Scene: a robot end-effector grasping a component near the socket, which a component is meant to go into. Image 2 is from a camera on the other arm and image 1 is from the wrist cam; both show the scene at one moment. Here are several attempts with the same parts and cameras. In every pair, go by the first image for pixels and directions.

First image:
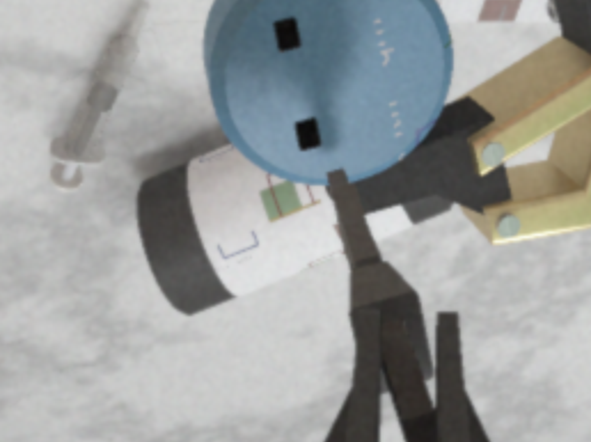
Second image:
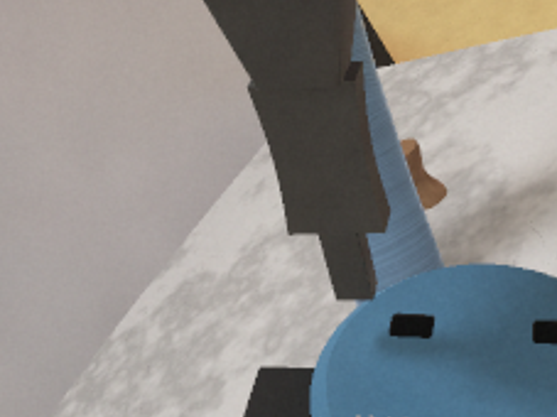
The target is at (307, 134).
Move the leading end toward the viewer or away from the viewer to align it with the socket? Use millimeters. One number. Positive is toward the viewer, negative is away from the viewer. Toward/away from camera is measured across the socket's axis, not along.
5.8
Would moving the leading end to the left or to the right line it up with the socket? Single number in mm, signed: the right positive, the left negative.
-1.5
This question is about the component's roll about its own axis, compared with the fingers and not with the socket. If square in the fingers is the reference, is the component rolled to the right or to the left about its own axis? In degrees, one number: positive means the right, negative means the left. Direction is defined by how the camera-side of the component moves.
-10
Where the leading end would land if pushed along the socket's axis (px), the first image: (328, 160)

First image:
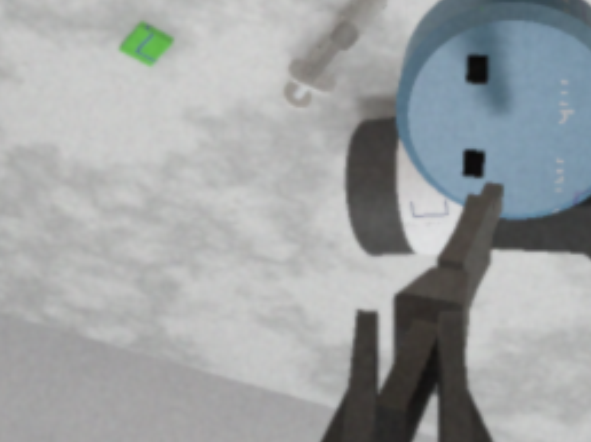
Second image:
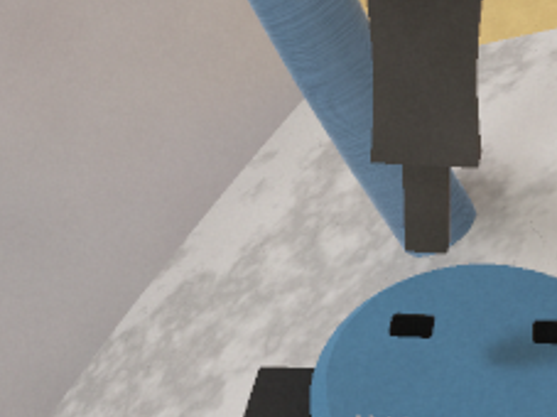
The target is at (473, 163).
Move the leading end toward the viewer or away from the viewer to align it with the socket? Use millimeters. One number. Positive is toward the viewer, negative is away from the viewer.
-3.8
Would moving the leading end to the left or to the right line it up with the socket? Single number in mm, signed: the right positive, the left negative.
-3.6
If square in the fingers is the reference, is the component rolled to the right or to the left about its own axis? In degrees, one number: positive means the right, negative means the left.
0
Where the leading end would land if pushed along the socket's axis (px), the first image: (494, 144)

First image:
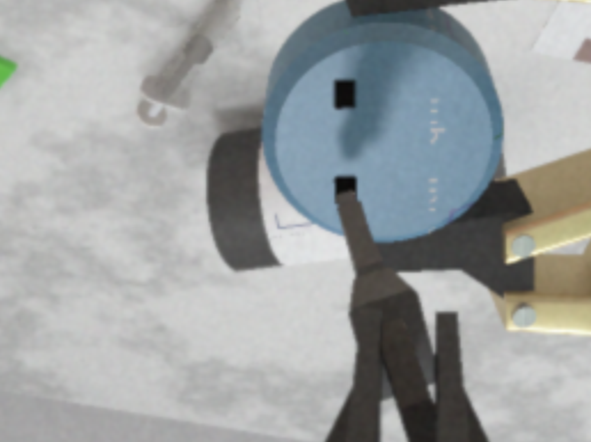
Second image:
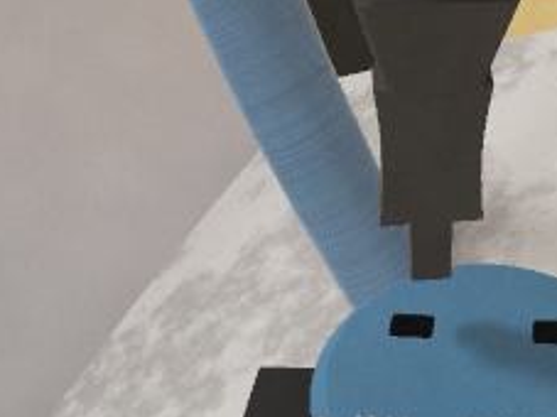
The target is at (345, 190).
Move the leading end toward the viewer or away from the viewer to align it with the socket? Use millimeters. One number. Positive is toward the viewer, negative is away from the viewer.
-3.1
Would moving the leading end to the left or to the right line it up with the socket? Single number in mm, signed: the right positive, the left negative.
-0.1
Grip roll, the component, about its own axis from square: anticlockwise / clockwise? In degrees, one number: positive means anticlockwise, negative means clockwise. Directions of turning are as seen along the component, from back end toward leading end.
14
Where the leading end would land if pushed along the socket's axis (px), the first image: (345, 174)

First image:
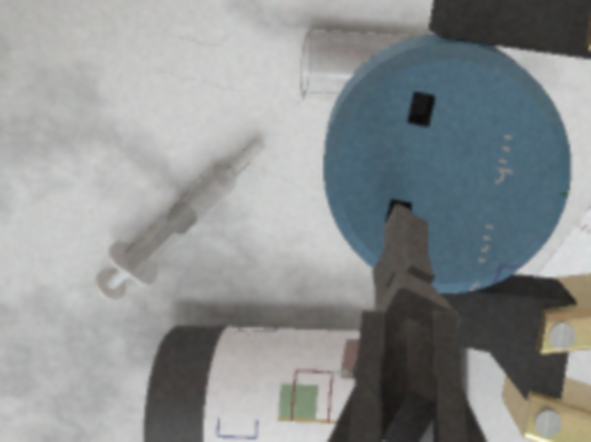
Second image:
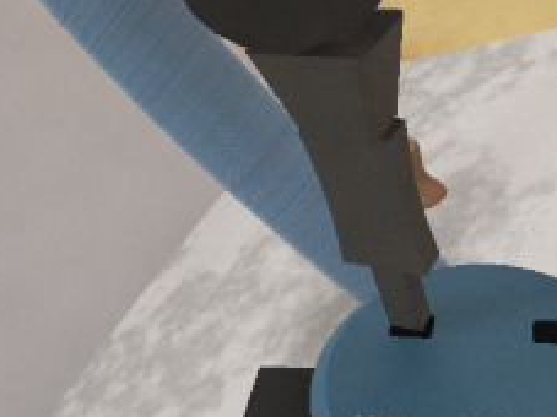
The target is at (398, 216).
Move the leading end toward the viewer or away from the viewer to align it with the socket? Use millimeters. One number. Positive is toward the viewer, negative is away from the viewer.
0.1
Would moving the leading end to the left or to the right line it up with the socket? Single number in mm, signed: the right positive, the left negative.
0.1
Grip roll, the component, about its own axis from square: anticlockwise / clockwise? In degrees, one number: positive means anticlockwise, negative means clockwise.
-28
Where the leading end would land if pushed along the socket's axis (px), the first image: (397, 217)

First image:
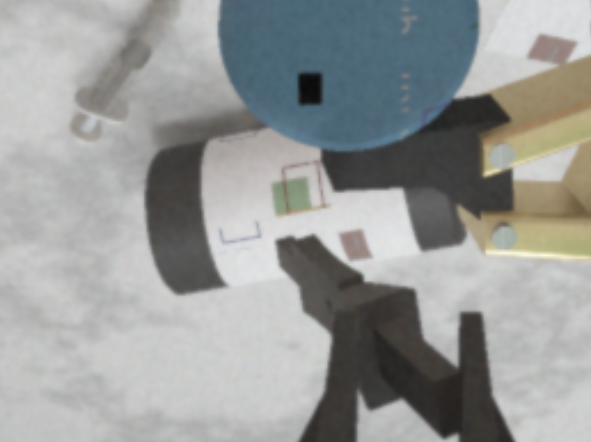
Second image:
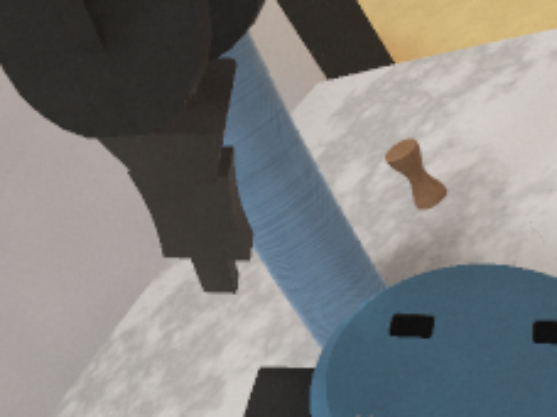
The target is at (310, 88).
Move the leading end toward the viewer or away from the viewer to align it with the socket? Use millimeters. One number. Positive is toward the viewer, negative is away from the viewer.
26.3
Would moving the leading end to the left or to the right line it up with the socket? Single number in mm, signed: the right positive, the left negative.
6.2
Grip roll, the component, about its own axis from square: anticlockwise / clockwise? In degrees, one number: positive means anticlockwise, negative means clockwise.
10
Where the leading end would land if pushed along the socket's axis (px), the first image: (285, 247)
